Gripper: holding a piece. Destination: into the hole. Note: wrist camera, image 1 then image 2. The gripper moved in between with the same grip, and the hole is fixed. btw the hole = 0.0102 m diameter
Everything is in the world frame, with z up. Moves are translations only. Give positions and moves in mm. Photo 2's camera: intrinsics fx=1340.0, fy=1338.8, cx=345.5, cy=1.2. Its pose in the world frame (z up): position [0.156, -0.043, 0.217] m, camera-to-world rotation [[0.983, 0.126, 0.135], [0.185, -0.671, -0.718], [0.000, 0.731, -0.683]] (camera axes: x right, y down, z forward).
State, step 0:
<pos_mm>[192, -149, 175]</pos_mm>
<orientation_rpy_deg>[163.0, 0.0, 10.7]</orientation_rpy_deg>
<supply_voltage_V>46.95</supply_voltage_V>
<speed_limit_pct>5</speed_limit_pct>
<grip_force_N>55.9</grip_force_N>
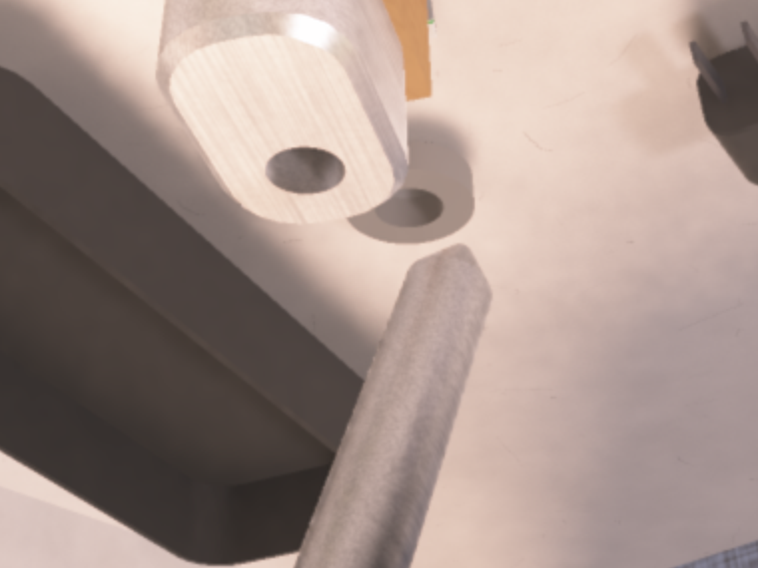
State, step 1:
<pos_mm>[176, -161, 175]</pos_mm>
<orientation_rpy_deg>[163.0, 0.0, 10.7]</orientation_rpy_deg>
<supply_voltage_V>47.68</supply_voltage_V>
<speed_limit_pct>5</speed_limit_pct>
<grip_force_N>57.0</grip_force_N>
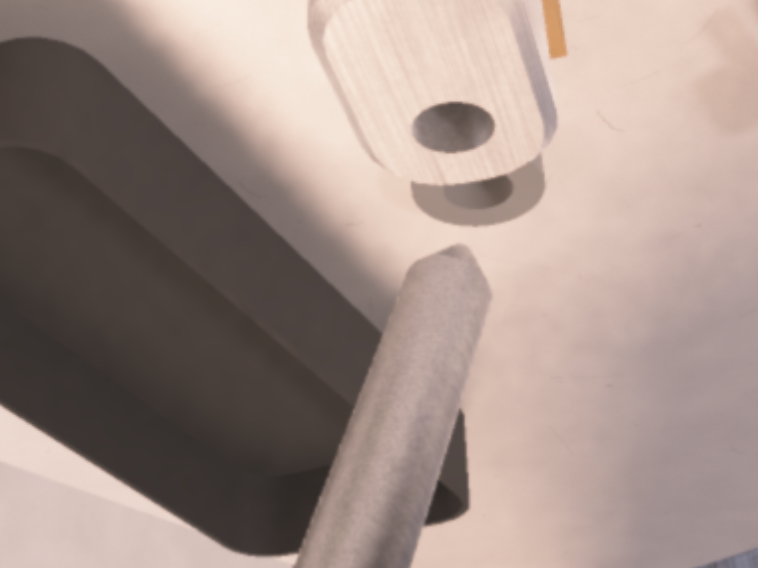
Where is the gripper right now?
[176, -161, 175]
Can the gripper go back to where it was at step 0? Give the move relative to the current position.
[16, 12, 0]
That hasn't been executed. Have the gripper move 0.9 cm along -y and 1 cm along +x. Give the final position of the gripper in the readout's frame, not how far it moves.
[186, -170, 175]
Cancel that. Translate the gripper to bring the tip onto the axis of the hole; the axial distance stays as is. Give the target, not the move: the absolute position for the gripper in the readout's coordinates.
[176, -161, 175]
